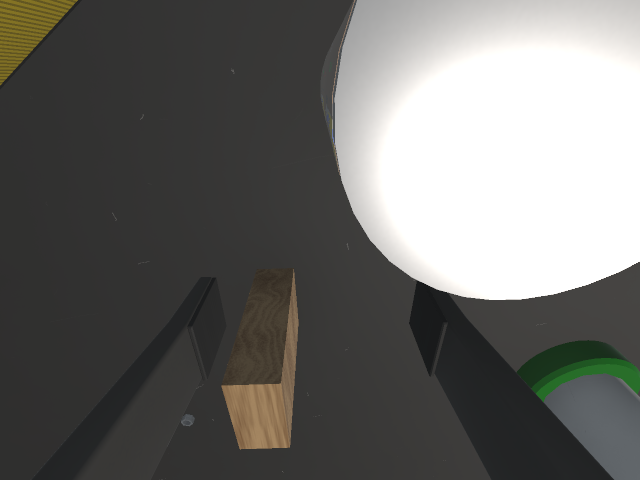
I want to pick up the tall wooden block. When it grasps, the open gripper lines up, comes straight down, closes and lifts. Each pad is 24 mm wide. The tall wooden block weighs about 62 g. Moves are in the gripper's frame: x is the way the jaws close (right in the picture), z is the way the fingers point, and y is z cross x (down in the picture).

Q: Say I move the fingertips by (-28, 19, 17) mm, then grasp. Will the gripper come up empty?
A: Yes
